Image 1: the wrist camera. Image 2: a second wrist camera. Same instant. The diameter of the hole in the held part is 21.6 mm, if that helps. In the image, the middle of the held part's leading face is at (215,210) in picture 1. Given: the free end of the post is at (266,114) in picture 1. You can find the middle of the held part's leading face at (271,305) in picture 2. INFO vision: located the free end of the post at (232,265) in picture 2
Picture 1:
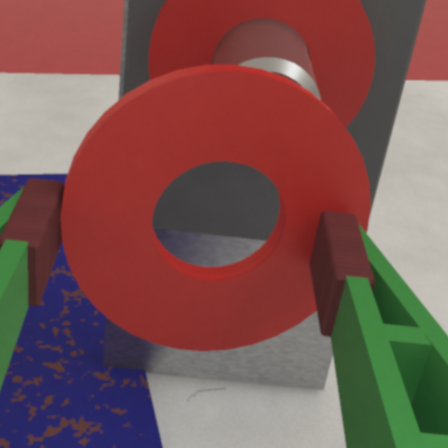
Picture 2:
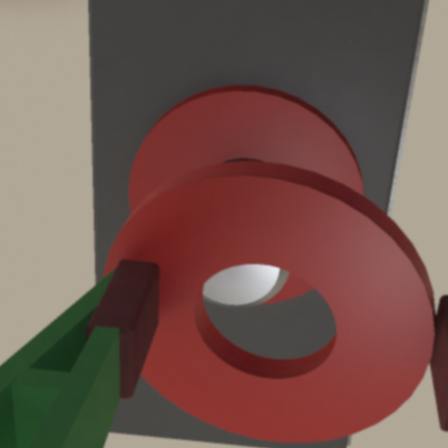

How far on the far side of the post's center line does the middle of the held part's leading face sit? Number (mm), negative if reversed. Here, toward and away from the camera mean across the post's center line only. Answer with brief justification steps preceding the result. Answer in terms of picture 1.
Picture 1: leading end at (215,210), post at (266,114)
Picture 2: leading end at (271,305), post at (232,265)
Let g be the gap along the axis, d the offset away from picture 1's camera, and s the offset to the right in picture 1
s ≈ -9.5 mm
In picture 1 it looks 14.8 mm out along the axis: 0.41 g + 0.91 d + 0.08 s = 14.8
In picture 2 it looks 4.6 mm out along the axis: 0.51 g - 0.82 d + 0.26 s = 4.6
Solving: g = 24.0 mm, d = 6.3 mm
Answer: 6.3

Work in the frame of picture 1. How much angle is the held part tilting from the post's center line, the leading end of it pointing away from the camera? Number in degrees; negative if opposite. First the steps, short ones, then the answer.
Leading end at (215,210)
10 mm back along its center line: (224,239)
If it were straight, that would be at (214,245)
The difference has a component of 4.5 px nearer to the camera
At about 5.43 px/mm, that's 4.5 / 5.43 = 0.8 mm
Its rear end leans asin(0.8 / 10) = 5° that way, so its leading end points further from the camera
Answer: 5
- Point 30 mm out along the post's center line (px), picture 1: (275,194)
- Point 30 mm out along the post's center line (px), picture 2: (208,364)
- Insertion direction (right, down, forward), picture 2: [0.02, -0.48, 0.88]
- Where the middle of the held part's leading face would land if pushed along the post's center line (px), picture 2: (281,233)
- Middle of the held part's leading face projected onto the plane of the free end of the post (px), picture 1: (217,145)
